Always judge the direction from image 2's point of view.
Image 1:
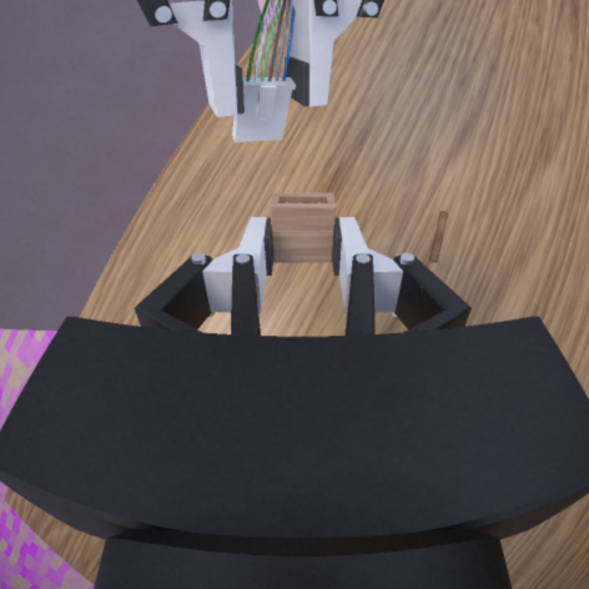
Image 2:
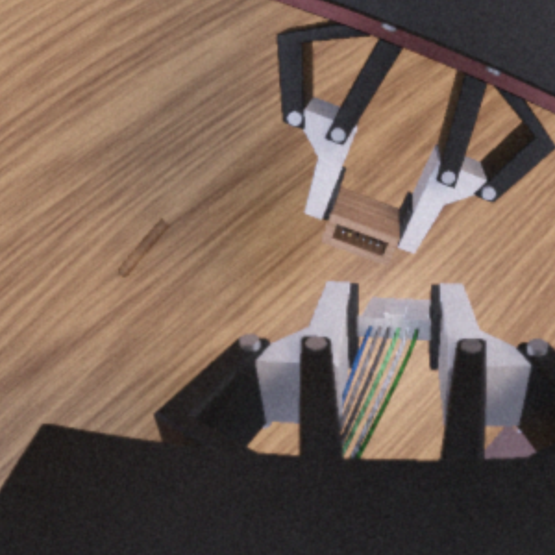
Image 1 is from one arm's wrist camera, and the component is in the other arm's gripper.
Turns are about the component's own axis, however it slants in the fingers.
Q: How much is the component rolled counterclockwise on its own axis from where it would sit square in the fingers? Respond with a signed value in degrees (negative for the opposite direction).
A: -1
